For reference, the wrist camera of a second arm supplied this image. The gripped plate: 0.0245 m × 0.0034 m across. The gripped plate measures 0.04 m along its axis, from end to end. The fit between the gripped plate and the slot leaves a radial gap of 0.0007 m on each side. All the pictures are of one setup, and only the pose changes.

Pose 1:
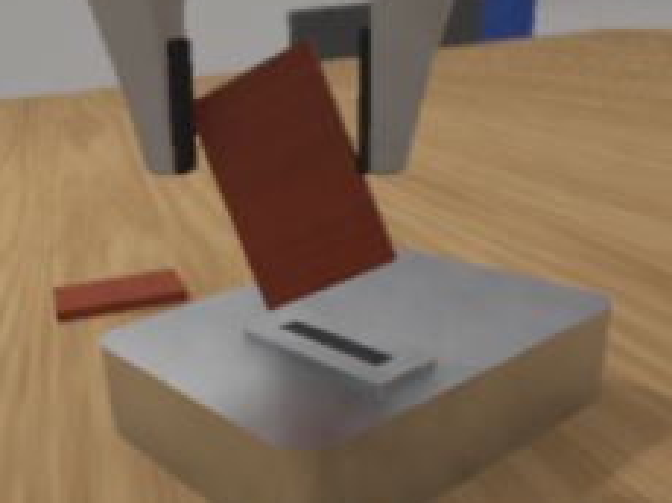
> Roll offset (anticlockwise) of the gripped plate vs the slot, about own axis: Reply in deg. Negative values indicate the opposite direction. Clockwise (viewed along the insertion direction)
37

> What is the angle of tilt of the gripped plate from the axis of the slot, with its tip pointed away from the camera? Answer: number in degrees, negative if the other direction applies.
-20

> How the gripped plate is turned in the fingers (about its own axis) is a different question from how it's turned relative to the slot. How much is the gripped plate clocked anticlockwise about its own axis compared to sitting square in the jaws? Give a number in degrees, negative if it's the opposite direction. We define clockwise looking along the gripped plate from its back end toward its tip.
-4

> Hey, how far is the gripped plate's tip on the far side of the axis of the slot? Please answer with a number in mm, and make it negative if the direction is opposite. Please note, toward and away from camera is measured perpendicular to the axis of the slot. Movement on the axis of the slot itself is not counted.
0.0
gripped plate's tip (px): x=331, y=286
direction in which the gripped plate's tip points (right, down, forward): [0.37, 0.93, 0.02]

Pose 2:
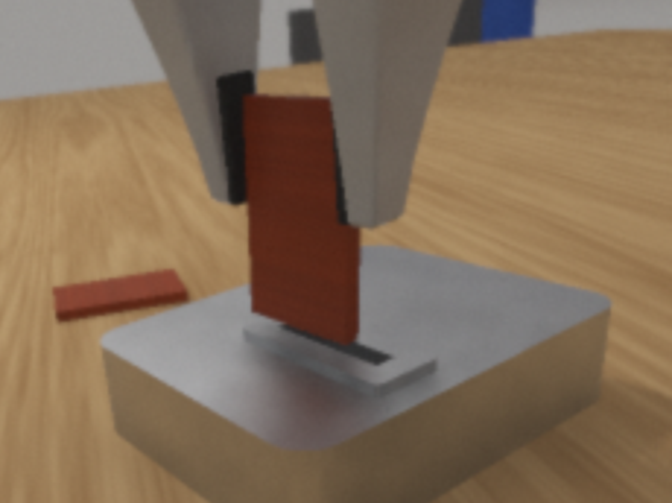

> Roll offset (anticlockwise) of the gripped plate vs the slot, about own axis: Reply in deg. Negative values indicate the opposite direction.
3

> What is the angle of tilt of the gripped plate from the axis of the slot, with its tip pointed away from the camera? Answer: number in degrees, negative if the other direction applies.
-1

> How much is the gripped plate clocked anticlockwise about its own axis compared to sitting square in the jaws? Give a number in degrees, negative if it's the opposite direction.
0

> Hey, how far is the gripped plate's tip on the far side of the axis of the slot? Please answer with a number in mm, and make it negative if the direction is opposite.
2.1
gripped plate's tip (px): x=301, y=325
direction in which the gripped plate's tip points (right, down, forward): [0.06, 0.92, 0.39]

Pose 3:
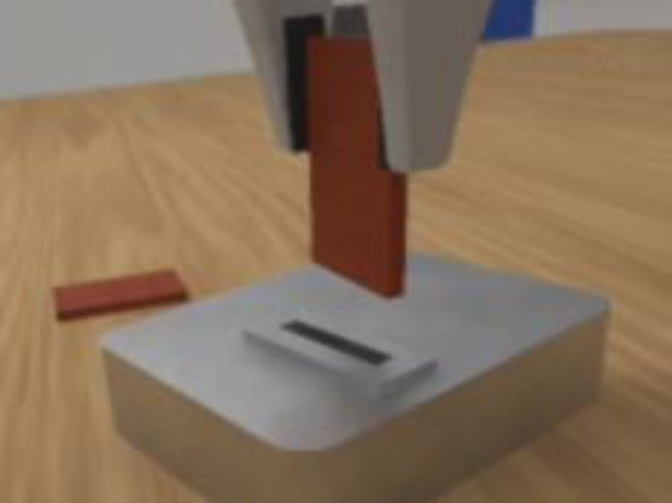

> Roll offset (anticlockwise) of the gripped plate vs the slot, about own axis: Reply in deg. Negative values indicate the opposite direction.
-12

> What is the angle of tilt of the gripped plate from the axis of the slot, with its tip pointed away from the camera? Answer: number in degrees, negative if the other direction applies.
1

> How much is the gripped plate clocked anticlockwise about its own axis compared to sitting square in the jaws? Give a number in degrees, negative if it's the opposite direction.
0

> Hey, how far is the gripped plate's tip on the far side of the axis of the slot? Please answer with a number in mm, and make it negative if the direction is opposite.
3.9
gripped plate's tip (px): x=355, y=278
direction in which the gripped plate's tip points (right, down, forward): [0.08, 0.90, 0.43]

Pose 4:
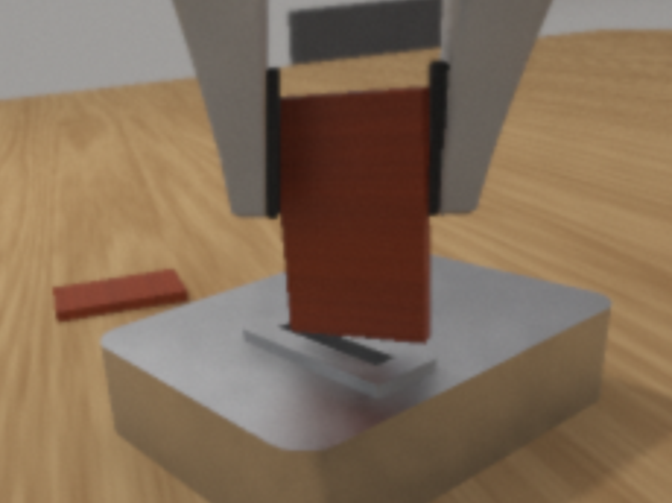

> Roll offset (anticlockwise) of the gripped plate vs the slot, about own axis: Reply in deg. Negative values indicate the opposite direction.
24

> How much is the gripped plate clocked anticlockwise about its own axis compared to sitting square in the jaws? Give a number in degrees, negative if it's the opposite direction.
-24

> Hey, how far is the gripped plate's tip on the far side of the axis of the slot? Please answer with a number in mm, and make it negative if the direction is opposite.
-4.5
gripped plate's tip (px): x=358, y=334
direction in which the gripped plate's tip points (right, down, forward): [0.13, 0.90, 0.41]

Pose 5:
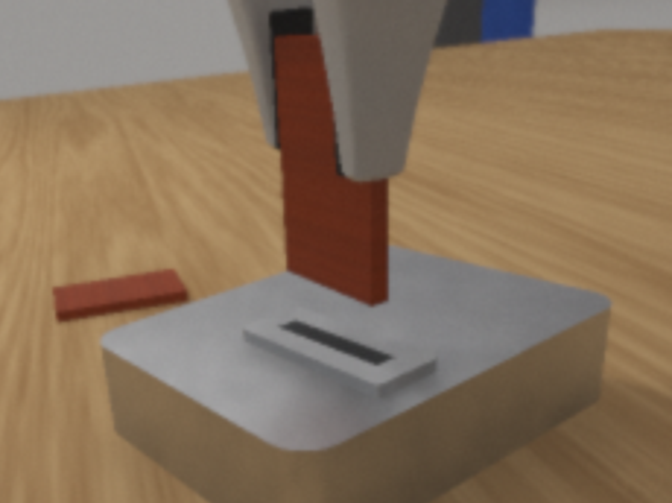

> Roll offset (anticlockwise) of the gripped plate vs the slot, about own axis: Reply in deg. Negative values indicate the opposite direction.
-7

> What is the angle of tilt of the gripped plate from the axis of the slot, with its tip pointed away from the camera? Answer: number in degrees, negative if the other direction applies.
0

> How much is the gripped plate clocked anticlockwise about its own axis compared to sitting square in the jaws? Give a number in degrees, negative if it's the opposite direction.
14

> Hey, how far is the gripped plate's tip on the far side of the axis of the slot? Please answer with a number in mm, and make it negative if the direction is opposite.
-2.7
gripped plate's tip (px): x=333, y=285
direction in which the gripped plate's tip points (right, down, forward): [0.09, 0.91, 0.41]

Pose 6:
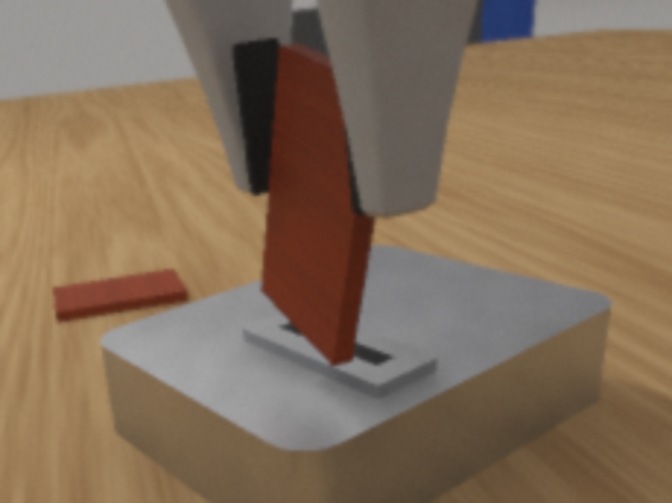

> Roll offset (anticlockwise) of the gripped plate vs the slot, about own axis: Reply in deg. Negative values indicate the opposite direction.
-13

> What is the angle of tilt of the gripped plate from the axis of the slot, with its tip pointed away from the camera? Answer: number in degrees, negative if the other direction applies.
9

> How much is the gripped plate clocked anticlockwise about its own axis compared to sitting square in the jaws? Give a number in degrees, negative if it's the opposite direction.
1

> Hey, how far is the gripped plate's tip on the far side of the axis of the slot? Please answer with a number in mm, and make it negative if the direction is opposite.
-14.9
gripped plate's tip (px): x=303, y=324
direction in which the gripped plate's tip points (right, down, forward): [-0.03, 0.83, 0.56]

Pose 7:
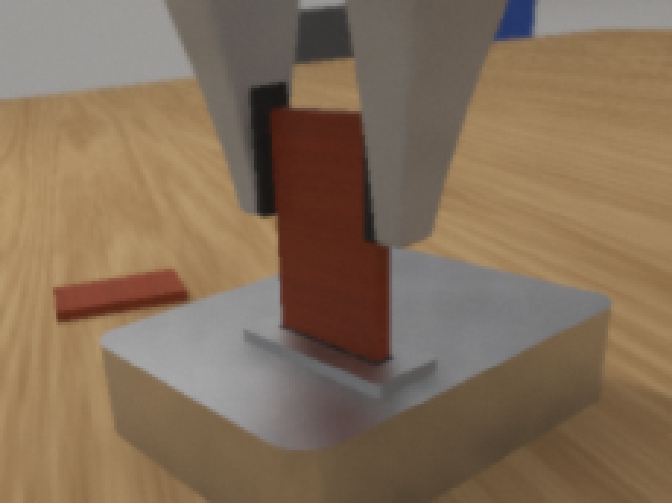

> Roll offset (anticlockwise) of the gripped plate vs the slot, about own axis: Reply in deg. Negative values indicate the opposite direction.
0

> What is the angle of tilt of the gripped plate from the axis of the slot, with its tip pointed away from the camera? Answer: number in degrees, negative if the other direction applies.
0

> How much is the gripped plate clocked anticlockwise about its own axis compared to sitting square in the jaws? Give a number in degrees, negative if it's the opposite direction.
0

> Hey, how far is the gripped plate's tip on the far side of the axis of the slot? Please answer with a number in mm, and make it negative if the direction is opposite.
0.0
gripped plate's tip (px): x=333, y=340
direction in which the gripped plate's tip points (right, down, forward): [0.10, 0.91, 0.41]

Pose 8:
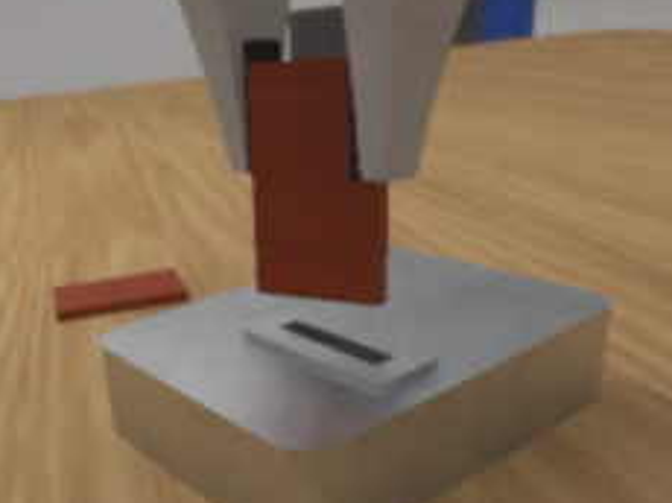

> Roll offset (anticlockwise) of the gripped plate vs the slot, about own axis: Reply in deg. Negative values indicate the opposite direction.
19

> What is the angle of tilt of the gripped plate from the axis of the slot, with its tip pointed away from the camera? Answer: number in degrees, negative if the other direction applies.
-6

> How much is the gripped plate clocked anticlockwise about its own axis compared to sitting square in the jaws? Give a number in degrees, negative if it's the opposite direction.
19

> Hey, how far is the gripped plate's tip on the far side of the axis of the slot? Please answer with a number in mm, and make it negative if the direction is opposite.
1.2
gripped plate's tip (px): x=319, y=297
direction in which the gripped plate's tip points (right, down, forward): [0.06, 0.95, 0.32]
